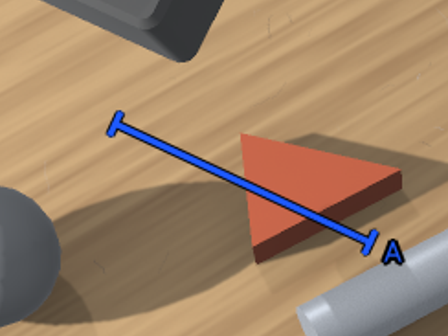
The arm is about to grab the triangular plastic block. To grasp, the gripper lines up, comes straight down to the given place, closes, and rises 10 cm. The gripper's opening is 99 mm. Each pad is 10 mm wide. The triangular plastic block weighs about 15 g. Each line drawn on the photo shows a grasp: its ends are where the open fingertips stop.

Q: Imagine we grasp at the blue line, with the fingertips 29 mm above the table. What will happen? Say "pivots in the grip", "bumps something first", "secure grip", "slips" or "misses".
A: misses
